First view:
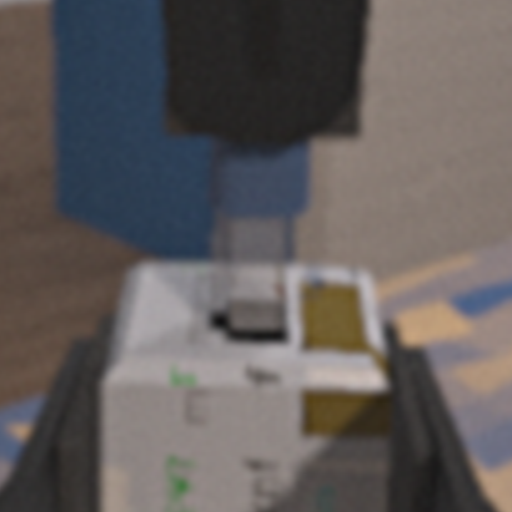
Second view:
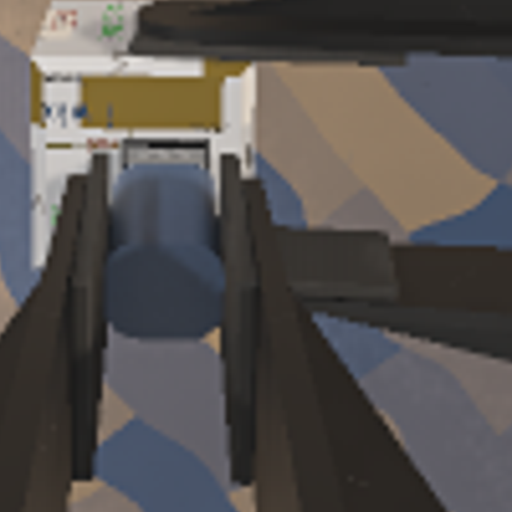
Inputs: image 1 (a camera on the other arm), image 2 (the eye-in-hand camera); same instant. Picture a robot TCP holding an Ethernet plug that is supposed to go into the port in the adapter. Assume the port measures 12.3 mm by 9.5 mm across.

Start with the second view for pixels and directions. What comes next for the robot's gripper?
It's lined up and straight, so push it straight in.
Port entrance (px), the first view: [256, 320]
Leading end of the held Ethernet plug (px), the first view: [257, 311]
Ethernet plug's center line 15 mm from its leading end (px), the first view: [259, 199]
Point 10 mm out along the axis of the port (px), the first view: [258, 247]
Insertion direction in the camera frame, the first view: [-0.02, 0.95, 0.30]
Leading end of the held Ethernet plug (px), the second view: [164, 167]
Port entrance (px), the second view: [164, 164]
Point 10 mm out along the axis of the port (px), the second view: [164, 188]
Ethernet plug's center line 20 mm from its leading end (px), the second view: [164, 217]
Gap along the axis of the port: 1 mm
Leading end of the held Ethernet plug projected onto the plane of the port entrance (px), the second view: [164, 164]
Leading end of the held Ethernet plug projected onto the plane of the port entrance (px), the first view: [256, 320]
